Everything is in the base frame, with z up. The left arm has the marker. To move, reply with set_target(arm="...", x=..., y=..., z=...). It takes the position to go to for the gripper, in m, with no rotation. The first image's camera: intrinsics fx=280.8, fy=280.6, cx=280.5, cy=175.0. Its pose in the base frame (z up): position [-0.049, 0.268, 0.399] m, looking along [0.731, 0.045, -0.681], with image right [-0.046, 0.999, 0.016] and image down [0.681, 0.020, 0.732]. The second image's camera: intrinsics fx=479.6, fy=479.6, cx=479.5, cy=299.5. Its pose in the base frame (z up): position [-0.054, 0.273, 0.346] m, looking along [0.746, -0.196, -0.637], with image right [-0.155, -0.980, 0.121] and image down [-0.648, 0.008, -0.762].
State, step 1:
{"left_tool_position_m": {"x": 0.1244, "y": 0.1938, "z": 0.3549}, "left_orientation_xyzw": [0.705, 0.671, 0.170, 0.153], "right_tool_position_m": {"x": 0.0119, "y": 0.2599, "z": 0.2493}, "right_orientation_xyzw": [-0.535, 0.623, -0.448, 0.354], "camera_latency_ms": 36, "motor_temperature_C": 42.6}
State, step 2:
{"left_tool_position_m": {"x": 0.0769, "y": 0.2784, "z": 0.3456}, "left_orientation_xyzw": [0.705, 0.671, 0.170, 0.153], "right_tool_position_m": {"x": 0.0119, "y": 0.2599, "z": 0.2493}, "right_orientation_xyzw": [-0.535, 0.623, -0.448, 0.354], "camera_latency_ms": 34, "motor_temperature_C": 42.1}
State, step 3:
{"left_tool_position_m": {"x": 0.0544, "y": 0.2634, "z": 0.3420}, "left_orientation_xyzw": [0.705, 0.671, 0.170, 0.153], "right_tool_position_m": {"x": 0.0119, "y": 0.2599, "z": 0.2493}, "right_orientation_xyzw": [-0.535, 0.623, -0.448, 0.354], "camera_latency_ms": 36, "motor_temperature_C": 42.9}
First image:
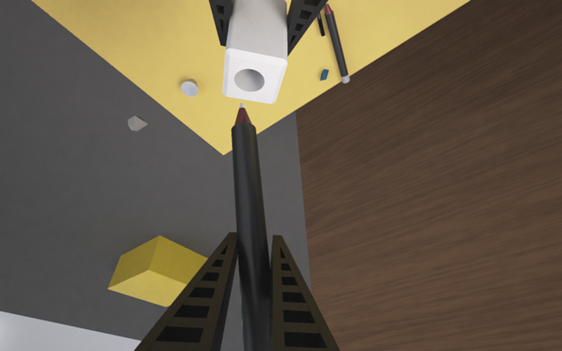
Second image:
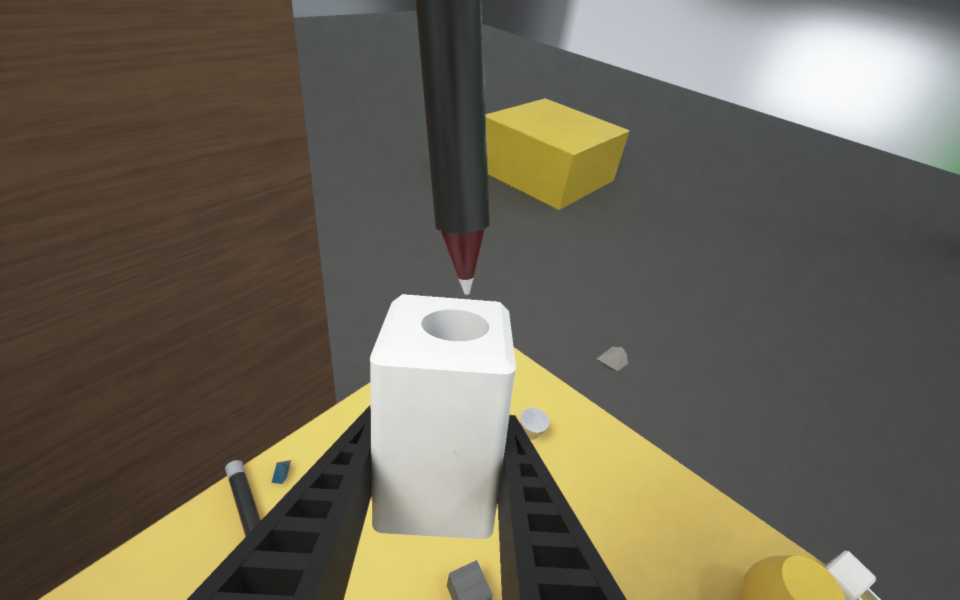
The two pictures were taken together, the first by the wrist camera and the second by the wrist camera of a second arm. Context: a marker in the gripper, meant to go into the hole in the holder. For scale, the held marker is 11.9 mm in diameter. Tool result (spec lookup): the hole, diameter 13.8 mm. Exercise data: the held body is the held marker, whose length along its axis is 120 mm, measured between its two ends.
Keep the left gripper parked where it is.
set_target(arm="left", x=0.0544, y=0.2634, z=0.3420)
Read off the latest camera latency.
36 ms
